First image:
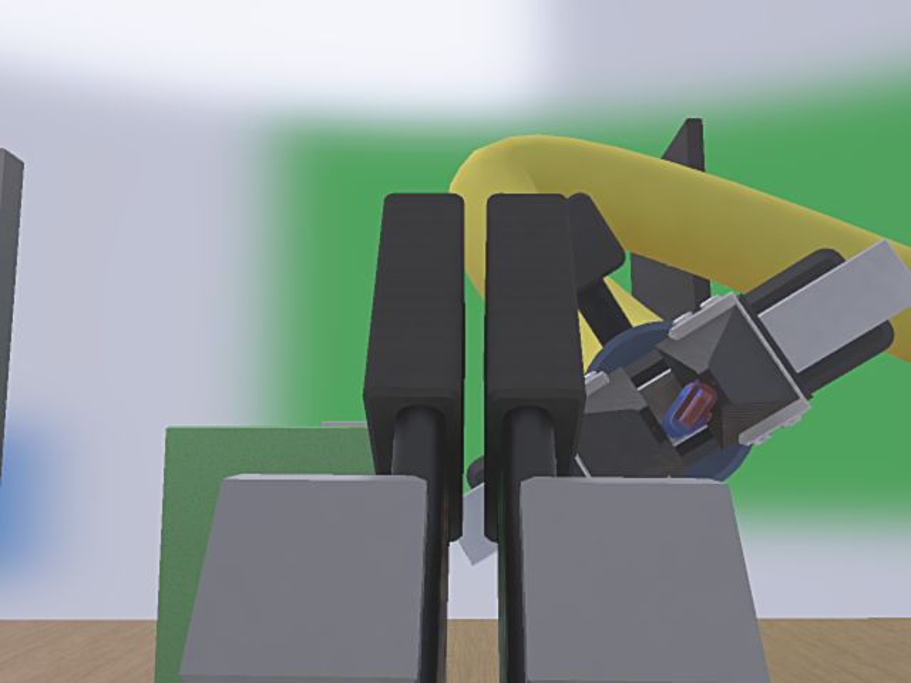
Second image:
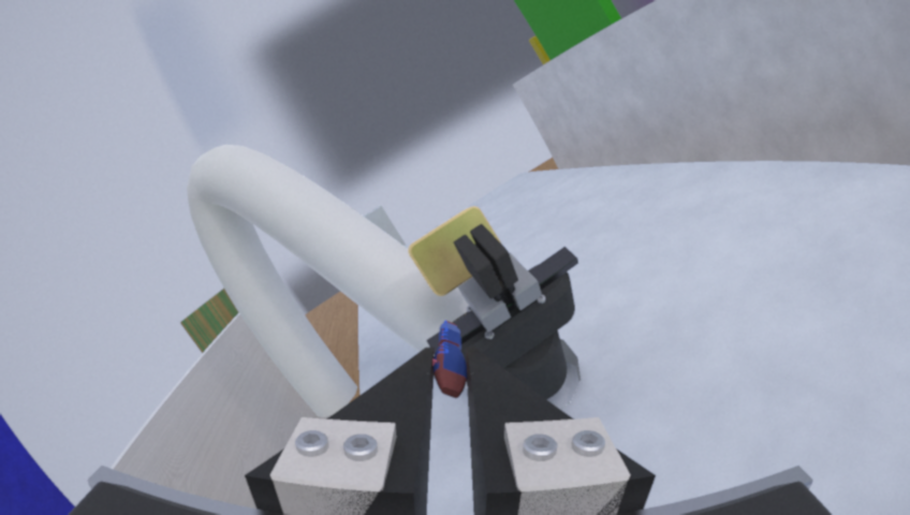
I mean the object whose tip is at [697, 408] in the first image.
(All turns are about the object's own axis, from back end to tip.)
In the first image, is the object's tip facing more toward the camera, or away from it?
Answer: Toward

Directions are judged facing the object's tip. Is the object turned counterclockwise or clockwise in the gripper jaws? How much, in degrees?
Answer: Counterclockwise, 24°

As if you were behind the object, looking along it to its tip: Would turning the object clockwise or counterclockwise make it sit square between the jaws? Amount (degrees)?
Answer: Counterclockwise, 24°

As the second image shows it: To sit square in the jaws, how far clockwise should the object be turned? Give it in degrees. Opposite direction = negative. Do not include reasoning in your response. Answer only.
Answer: -24

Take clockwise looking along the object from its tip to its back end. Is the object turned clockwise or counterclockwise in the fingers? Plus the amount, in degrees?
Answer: Counterclockwise, 24°
